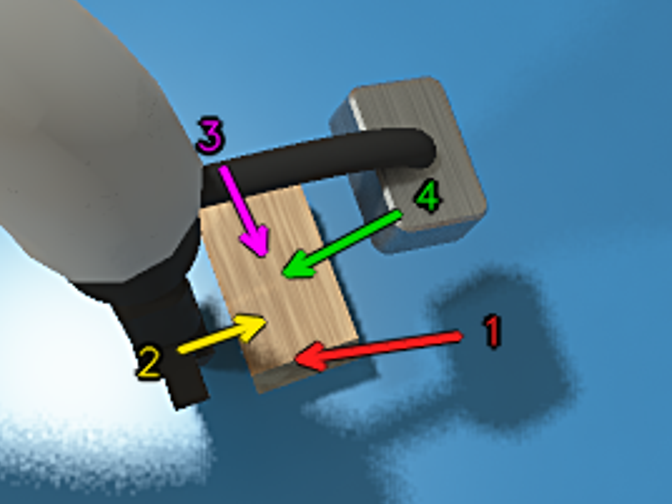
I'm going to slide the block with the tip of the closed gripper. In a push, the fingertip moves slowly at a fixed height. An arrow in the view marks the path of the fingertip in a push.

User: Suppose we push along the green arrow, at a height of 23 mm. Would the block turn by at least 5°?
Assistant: No
